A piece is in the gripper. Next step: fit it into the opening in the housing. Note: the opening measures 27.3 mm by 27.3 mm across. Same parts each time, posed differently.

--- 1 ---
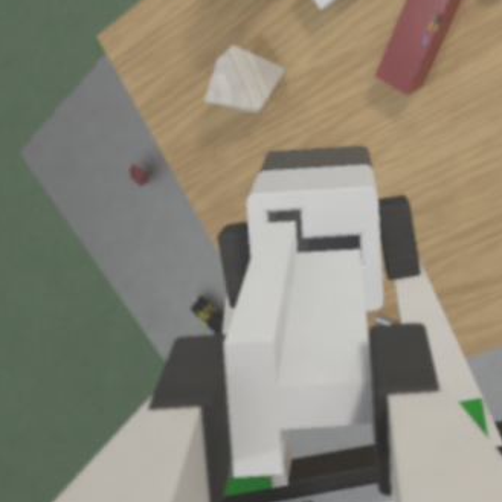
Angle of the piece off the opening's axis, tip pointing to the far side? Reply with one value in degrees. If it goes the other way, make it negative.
0.0
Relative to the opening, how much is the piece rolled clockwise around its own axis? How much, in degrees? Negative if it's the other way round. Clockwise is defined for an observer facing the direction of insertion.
+0.7
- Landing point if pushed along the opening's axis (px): (315, 242)
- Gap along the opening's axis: 21 mm

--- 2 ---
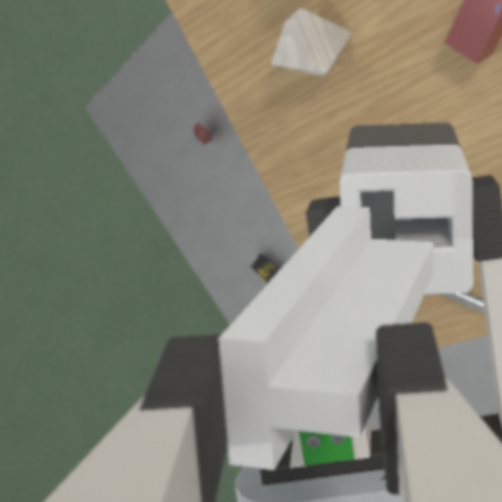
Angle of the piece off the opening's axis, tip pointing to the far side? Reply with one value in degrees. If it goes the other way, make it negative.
+0.1
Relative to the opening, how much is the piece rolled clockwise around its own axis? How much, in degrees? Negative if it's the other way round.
0.0
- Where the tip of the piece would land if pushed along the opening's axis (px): (386, 225)
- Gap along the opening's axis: 23 mm

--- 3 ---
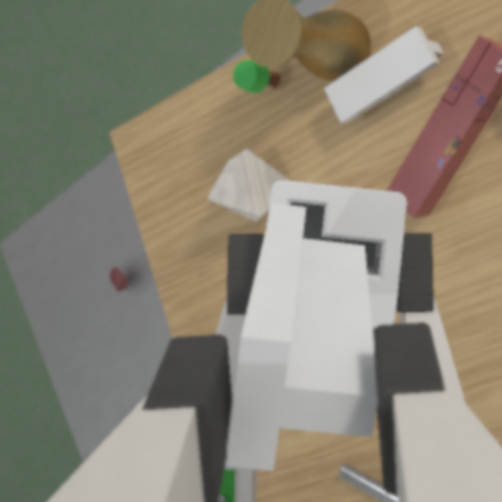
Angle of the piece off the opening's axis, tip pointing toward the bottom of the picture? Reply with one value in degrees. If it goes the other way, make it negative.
-17.4
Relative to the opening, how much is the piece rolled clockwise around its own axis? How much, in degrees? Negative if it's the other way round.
+1.5
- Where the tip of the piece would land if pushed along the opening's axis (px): (315, 252)
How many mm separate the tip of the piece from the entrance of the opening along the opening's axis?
Hard to tell when looking along the axis: roughly 0 to 16 mm. A side view would help.
